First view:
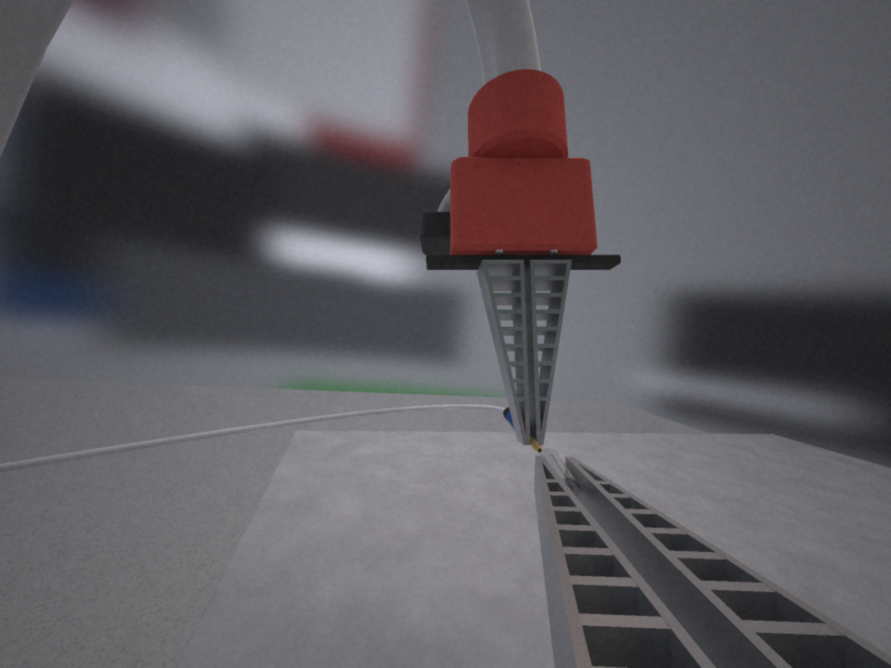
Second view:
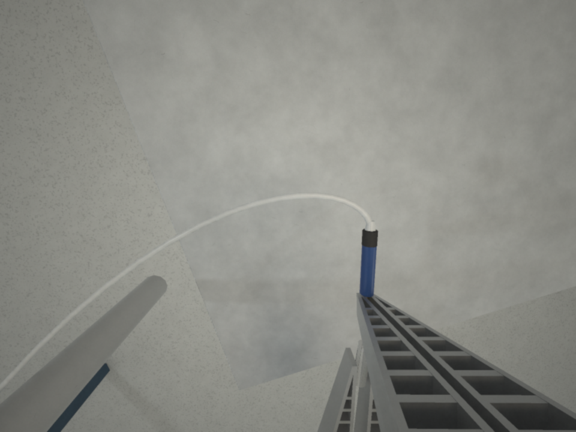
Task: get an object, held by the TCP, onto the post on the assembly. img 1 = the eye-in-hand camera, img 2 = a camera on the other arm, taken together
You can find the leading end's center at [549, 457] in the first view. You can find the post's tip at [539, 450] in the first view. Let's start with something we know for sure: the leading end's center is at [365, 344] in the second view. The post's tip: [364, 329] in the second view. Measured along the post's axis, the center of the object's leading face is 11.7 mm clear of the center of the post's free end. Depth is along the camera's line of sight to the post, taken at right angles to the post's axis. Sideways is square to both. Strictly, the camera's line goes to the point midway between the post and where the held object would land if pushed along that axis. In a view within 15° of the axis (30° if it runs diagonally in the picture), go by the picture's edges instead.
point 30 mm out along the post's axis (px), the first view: [560, 476]
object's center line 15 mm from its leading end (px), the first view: [556, 470]
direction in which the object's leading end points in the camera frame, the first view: [0.10, -0.01, 1.00]
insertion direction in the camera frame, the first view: [-0.01, -0.01, 1.00]
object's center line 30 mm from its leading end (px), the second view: [359, 378]
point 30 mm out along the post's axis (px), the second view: [362, 364]
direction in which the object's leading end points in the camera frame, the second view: [0.09, -0.98, -0.18]
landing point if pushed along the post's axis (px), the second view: [366, 330]
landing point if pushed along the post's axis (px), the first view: [541, 448]
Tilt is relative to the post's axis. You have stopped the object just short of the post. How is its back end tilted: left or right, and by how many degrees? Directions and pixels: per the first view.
Left, 6.3°
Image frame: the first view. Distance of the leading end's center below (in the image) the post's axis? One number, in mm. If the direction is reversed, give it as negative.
-0.7
